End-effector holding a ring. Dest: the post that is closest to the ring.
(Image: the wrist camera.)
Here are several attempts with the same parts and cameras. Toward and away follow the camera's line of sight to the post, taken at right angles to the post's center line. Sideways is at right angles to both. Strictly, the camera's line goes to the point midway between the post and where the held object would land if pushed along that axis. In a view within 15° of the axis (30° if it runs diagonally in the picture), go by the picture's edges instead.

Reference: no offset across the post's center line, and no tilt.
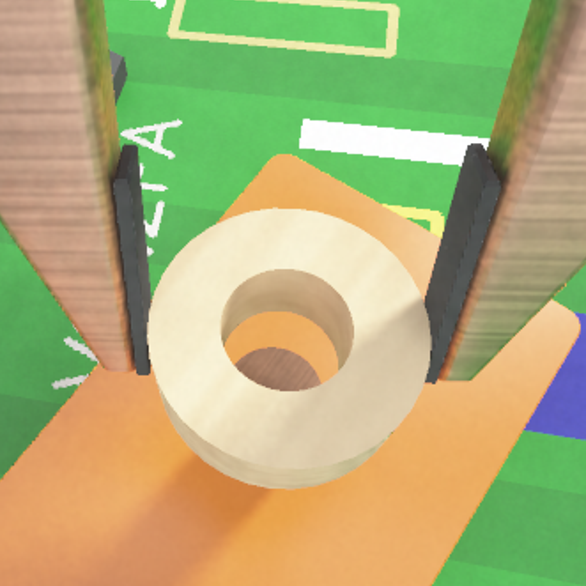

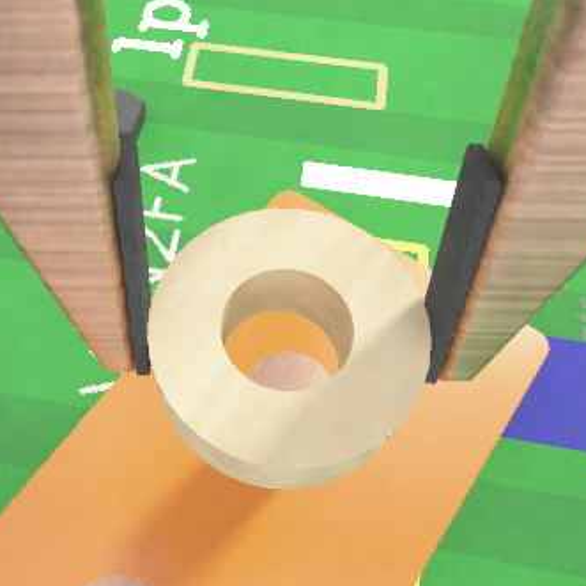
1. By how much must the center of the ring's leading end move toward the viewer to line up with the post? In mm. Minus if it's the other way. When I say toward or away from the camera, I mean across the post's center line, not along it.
-9.0
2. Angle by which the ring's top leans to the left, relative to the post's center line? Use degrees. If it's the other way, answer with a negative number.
1
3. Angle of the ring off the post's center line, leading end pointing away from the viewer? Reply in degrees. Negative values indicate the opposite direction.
4
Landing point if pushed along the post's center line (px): (260, 429)
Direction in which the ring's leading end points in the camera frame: [0.07, 0.42, 0.90]

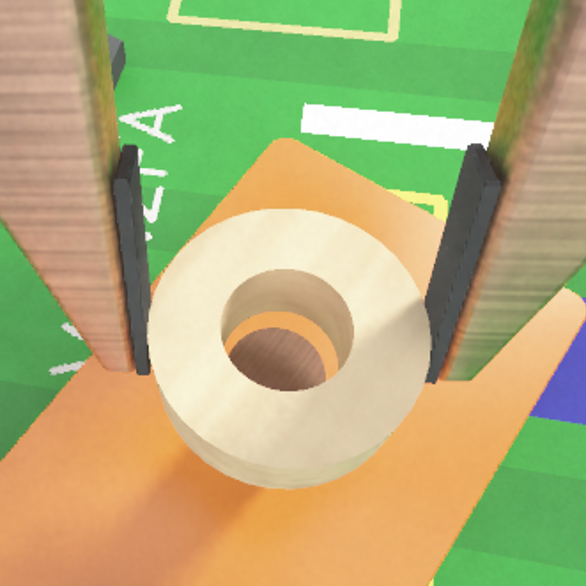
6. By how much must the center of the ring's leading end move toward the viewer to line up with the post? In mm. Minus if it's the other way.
-1.9
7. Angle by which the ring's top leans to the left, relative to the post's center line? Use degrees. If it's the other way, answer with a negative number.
0
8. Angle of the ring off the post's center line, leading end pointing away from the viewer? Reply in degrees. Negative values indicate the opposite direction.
0
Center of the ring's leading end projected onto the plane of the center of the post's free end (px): (274, 386)
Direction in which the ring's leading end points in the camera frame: [0.07, 0.42, 0.90]

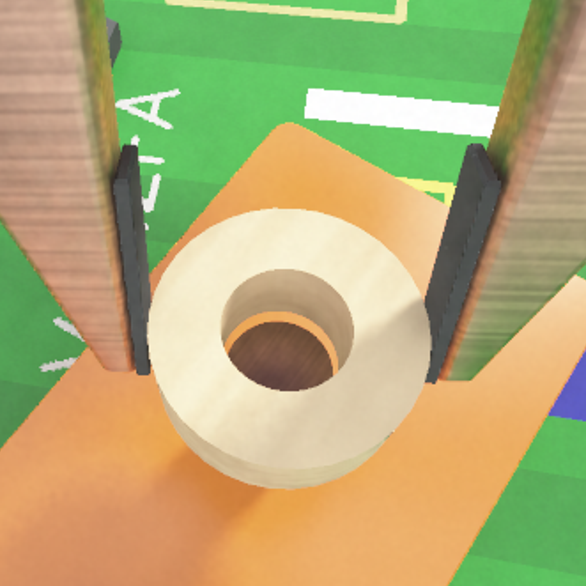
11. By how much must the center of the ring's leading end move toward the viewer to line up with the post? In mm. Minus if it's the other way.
0.1
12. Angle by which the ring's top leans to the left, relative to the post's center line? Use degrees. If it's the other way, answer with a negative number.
0
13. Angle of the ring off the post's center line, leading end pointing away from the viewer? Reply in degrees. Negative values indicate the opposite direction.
0
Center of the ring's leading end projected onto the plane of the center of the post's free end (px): (277, 370)
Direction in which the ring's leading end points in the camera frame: [0.07, 0.42, 0.90]

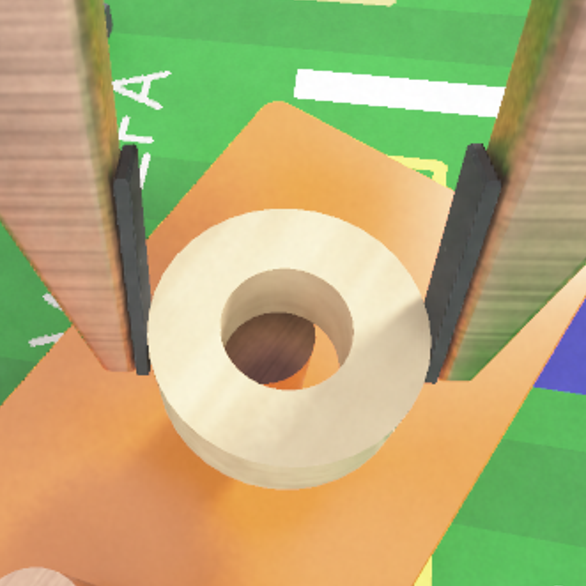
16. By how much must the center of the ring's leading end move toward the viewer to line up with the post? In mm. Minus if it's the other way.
-4.6
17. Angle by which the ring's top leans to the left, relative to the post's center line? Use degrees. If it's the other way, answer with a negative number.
0
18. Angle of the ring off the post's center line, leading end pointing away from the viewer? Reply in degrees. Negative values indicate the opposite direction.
-1
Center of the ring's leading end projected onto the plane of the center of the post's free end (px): (279, 365)
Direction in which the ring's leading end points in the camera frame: [0.08, 0.44, 0.90]

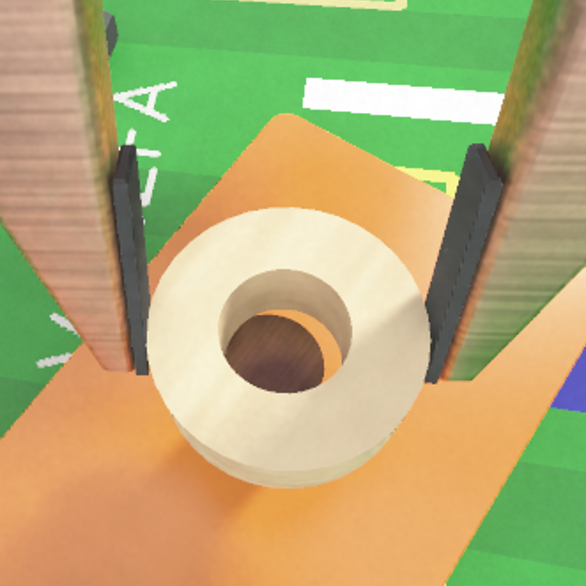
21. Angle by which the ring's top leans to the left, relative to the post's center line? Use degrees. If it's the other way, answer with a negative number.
2
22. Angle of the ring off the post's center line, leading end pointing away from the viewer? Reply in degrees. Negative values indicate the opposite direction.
1
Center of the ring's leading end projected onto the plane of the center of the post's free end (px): (282, 364)
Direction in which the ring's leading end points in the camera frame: [0.13, 0.40, 0.91]

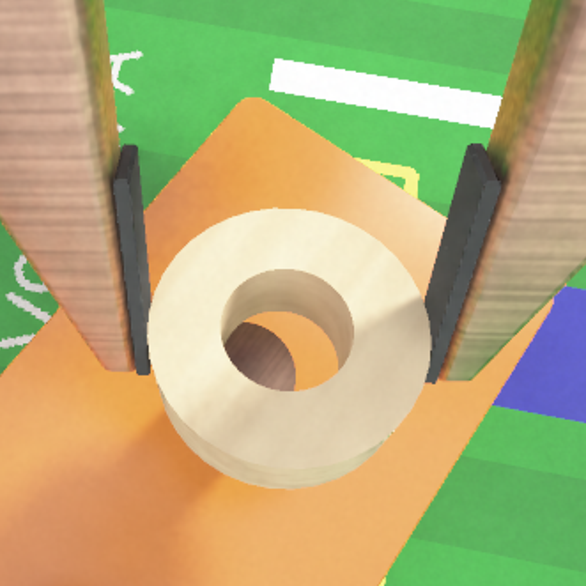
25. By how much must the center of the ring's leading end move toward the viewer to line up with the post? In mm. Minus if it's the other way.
3.3
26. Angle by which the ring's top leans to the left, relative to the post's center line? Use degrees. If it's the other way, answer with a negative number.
8
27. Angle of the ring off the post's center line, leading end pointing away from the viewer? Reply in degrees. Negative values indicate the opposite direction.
-2
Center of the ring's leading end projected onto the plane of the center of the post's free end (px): (276, 368)
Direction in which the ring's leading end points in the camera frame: [0.07, 0.42, 0.90]

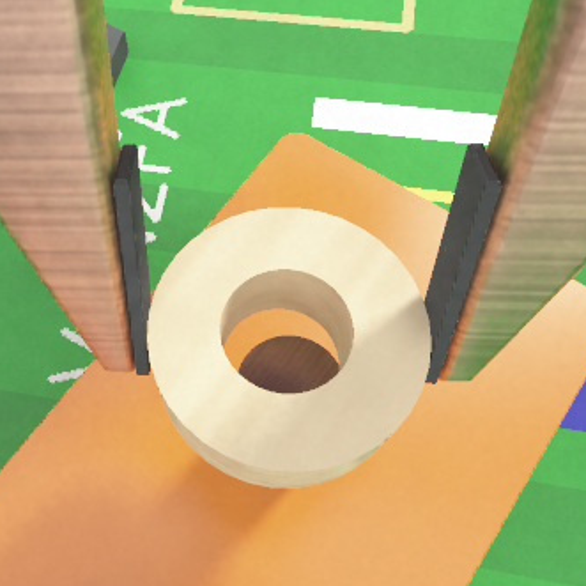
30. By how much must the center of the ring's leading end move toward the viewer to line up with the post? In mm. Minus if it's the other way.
1.8
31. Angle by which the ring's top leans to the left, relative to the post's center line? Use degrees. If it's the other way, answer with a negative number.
0
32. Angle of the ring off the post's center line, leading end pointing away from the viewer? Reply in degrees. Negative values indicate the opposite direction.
2
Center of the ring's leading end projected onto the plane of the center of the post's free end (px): (278, 370)
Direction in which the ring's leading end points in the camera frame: [0.09, 0.39, 0.92]
